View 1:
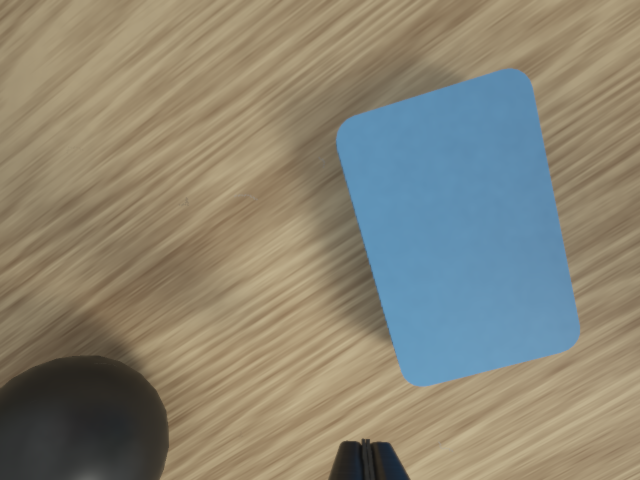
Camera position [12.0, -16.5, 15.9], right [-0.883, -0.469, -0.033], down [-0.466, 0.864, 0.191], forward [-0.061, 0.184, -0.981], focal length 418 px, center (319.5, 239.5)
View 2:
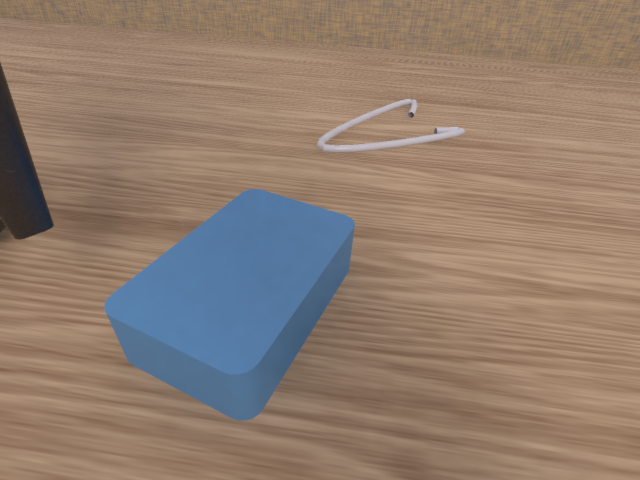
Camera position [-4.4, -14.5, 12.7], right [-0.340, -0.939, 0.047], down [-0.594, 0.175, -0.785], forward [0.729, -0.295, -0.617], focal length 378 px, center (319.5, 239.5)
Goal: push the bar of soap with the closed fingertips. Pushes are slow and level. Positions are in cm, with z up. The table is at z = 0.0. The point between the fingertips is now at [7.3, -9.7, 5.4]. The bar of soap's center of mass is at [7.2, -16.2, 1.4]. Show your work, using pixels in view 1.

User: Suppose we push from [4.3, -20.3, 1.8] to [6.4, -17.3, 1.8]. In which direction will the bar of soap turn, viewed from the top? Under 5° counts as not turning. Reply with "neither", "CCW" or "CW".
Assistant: Center of mass: [450, 232]
Path: [596, 166] to [492, 215]
The line of the push goes through the center of mass.
That leaves almost no lever to turn it.
Answer: neither
